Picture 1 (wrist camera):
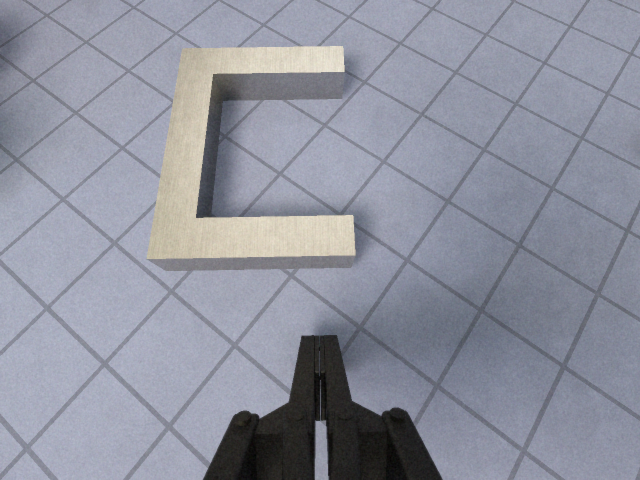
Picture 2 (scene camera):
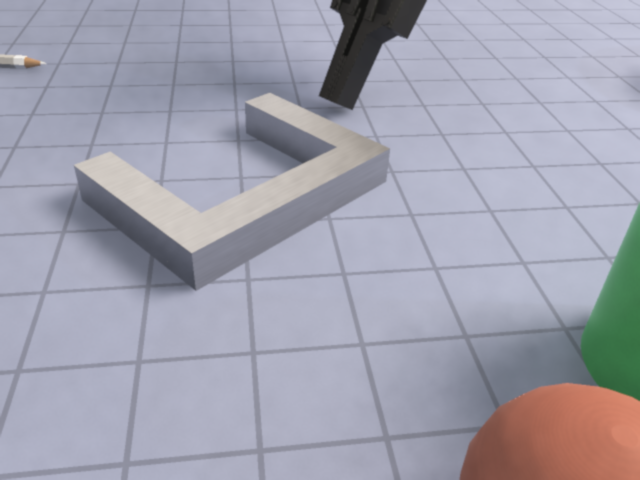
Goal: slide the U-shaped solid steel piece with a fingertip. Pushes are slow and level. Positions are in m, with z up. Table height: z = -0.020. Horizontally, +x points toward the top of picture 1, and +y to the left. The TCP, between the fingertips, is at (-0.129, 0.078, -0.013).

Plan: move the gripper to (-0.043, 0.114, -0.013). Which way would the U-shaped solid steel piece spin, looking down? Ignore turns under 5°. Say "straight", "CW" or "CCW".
straight
